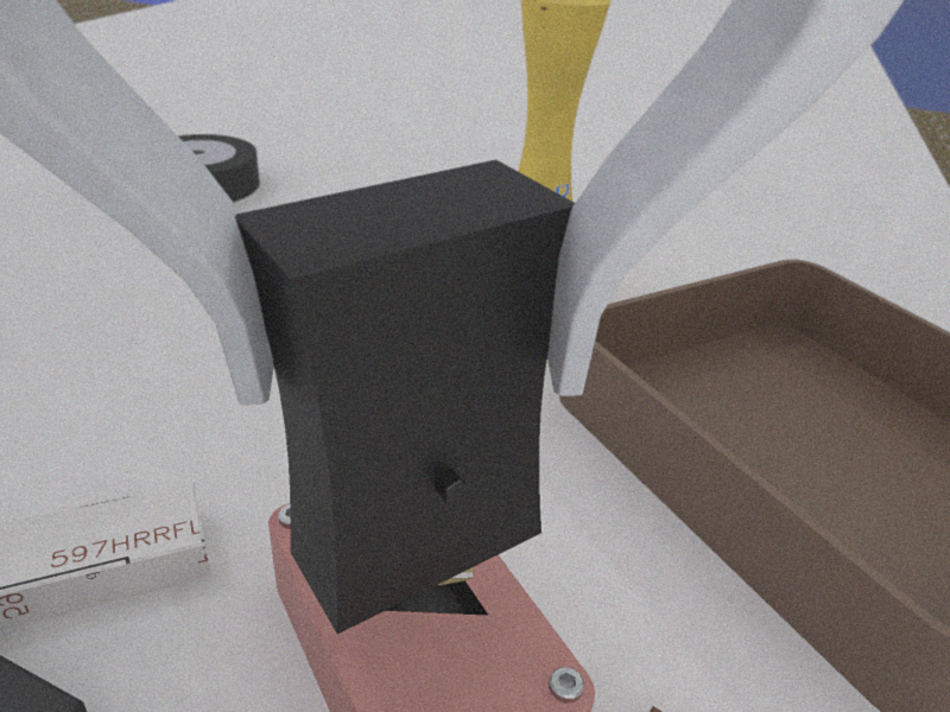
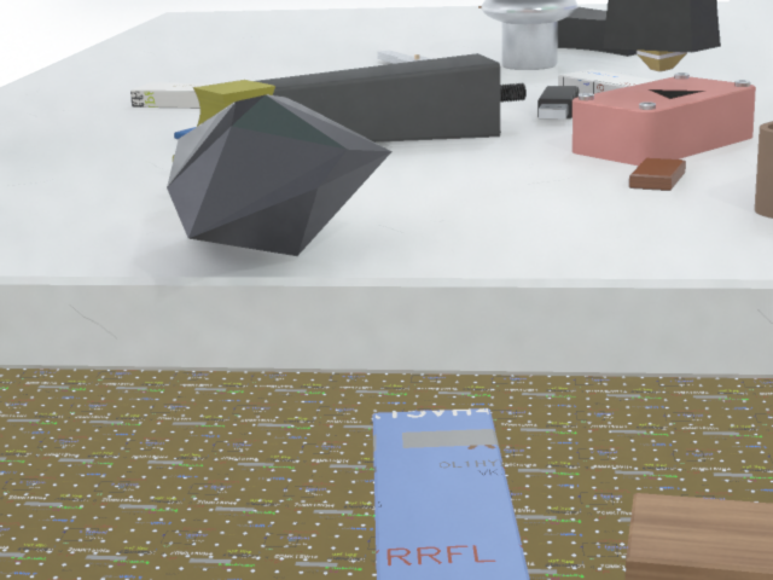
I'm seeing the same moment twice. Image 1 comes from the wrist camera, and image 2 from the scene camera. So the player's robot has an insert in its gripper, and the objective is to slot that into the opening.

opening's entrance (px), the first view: [431, 584]
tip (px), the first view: [419, 574]
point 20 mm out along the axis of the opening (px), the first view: [434, 515]
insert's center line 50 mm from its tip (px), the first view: [413, 361]
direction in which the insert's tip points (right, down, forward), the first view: [-0.02, 0.81, 0.58]
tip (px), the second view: [660, 70]
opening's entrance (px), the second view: [674, 93]
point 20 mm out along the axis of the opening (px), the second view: [676, 42]
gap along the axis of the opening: 9.0 mm
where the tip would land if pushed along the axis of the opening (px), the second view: [660, 93]
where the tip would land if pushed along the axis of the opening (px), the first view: [418, 605]
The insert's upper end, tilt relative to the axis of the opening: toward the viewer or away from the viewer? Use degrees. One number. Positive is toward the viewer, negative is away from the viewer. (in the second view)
-2
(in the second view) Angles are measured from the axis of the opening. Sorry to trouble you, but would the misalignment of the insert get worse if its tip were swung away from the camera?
No
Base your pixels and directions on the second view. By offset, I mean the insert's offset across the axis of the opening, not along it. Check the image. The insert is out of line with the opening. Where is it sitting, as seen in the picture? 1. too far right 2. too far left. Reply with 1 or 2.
2
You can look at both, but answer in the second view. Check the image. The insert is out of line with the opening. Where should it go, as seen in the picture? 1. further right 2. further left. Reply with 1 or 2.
1
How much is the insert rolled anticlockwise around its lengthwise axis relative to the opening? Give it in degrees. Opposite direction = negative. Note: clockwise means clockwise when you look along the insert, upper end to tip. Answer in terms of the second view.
3
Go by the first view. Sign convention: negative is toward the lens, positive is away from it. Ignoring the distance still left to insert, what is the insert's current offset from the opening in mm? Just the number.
-5.1
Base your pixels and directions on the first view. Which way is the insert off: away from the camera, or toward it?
toward
